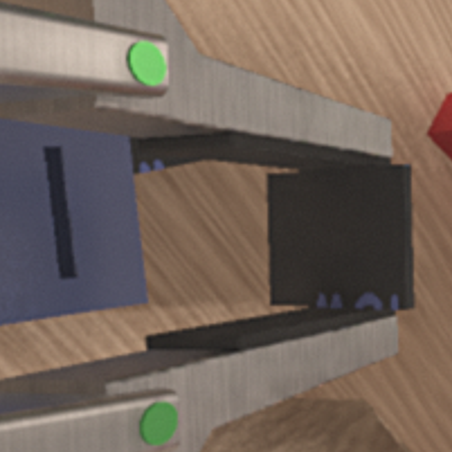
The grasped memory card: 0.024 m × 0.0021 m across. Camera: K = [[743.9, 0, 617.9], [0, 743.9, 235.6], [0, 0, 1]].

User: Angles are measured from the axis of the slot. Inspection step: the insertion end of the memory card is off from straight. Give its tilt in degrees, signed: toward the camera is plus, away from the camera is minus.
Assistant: 6°
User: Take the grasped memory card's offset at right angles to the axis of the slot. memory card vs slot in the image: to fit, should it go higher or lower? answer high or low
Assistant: high
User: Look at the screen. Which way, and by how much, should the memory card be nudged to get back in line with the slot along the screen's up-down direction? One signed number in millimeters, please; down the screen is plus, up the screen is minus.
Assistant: -8.8 mm
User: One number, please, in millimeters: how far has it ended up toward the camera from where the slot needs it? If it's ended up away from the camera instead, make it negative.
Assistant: -18.4 mm
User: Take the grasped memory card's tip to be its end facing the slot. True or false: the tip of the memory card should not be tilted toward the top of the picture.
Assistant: True
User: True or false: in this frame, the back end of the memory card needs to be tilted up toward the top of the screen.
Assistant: True
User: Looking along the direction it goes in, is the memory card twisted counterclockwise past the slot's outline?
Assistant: No.
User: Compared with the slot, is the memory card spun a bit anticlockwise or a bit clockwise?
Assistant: clockwise
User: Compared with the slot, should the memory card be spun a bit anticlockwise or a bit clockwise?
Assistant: anticlockwise
